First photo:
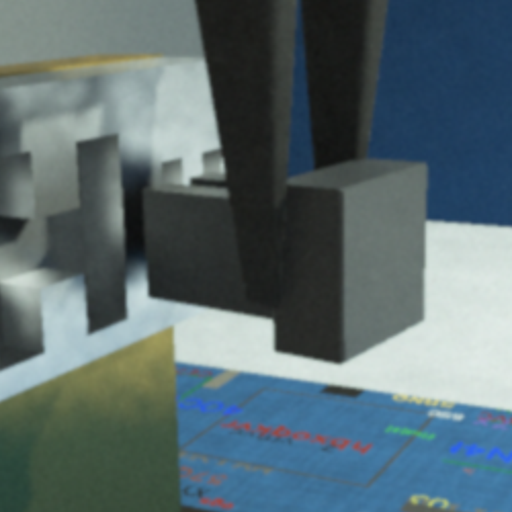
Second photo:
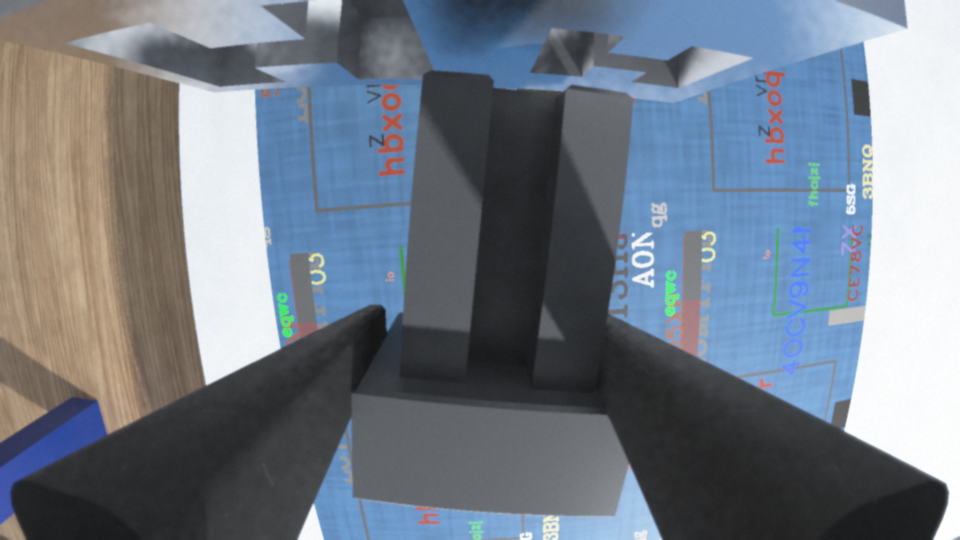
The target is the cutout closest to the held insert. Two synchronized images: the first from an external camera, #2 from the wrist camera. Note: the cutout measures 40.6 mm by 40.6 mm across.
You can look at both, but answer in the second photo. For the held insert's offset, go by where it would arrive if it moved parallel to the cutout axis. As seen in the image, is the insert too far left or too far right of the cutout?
Too far left
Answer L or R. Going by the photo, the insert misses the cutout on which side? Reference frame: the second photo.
L
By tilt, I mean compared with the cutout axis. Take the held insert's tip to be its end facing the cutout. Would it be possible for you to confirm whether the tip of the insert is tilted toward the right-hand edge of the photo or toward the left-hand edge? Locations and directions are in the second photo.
It is tilted toward the right-hand edge.
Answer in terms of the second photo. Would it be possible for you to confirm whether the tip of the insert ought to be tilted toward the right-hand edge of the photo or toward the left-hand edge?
It ought to be tilted toward the left-hand edge.
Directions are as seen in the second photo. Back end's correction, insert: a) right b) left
a
